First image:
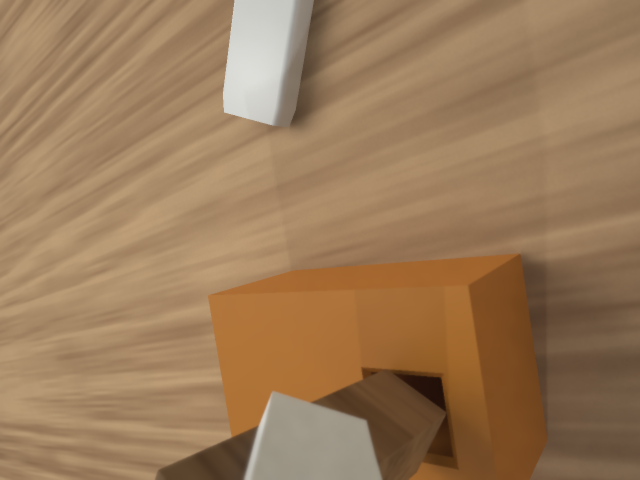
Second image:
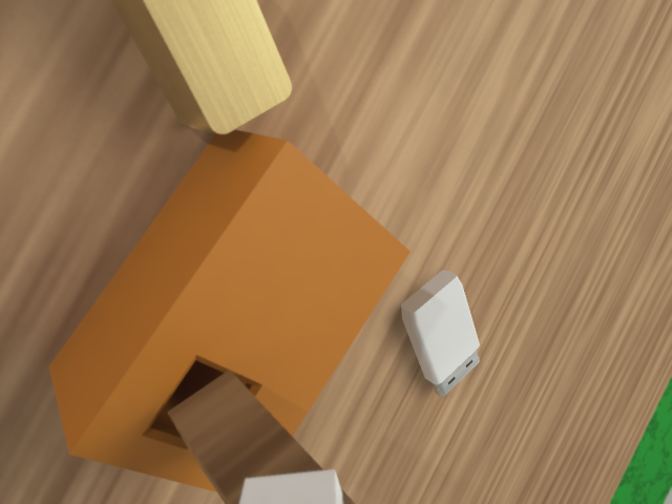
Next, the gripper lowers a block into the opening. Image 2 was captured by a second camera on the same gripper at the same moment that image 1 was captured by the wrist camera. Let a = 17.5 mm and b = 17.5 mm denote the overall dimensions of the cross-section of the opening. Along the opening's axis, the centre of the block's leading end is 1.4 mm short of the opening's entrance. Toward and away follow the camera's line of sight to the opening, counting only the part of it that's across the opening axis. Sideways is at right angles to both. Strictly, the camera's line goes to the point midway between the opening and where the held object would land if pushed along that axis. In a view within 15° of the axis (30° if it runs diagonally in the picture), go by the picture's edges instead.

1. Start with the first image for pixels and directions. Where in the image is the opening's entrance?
(407, 415)

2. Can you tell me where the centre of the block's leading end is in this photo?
(403, 418)

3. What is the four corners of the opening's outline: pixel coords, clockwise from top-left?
(367, 374), (438, 380), (450, 461), (379, 447)

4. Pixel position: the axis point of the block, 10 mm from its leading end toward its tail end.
(380, 433)

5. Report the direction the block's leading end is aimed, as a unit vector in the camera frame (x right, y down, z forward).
[0.59, 0.01, 0.81]

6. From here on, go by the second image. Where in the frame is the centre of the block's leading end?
(208, 410)

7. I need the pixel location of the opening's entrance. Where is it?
(205, 408)

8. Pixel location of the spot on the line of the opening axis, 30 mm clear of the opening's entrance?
(262, 492)

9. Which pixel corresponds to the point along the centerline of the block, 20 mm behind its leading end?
(253, 466)

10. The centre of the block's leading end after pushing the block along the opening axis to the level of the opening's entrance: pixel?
(206, 407)

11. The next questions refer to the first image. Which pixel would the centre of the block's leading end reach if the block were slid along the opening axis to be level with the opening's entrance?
(405, 415)

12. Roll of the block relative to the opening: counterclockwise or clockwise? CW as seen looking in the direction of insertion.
Clockwise

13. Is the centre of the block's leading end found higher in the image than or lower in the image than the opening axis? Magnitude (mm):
Higher, 0.2 mm

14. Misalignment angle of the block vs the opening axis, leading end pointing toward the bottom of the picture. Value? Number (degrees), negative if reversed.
+5

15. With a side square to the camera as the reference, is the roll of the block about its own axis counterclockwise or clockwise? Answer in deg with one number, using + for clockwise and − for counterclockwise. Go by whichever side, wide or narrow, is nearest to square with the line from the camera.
-26

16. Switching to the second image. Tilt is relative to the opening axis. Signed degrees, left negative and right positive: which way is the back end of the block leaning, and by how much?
+3°

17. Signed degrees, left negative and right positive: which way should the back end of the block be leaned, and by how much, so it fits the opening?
-3°
